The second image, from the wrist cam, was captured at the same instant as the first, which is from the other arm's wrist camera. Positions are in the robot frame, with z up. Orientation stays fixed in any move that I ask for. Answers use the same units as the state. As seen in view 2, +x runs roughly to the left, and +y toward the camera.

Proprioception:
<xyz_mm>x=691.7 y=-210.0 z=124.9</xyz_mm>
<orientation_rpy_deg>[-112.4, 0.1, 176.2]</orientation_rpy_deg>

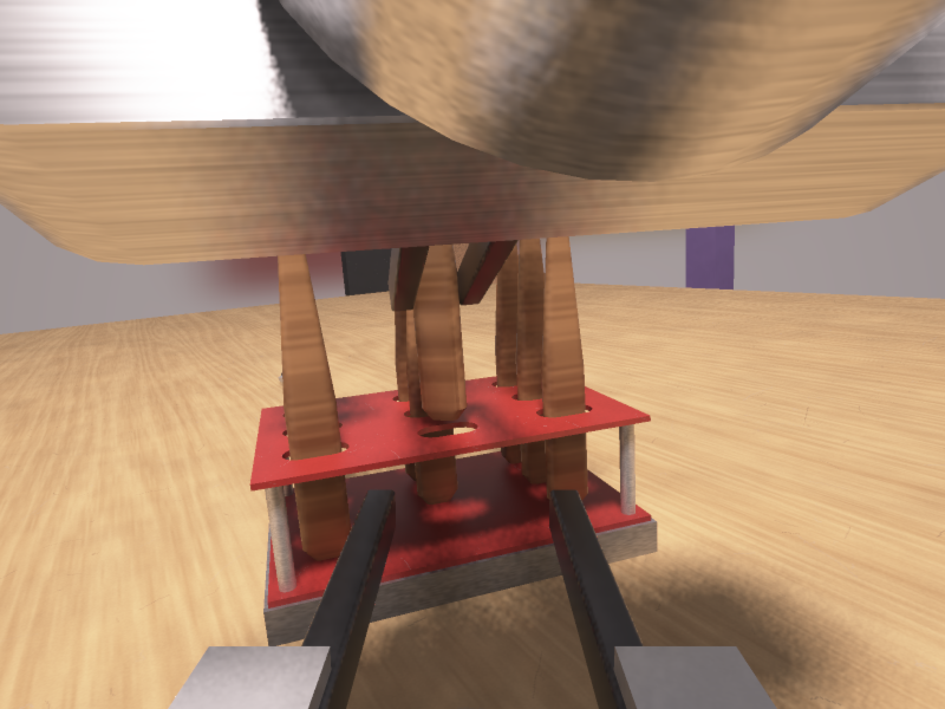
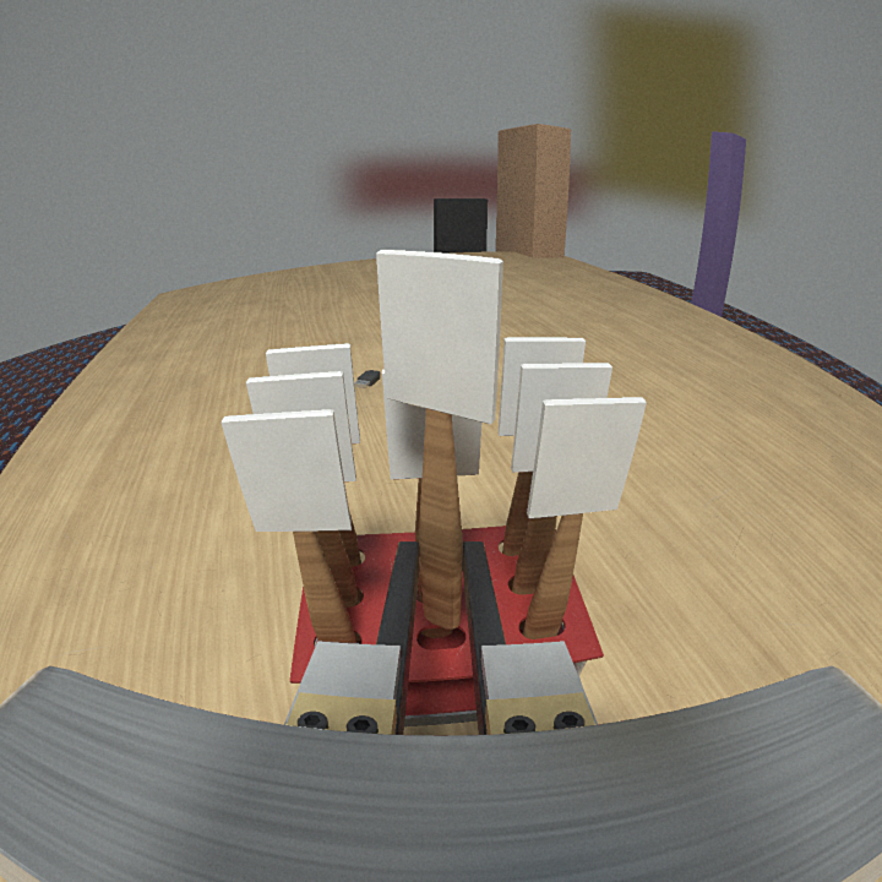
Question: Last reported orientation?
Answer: [-112.4, 0.1, 176.2]
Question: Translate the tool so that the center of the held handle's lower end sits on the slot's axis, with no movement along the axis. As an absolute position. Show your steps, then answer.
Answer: Now at x=691.7 y=-210.0 z=124.9
Move by x=0.7 y=5.6 z=0.0
x: 691.7 + 0.7 = 692.4
y: -210.0 + 5.6 = -204.4
z: 124.9 + 0.0 = 124.9
=> x=692.4 y=-204.4 z=124.9
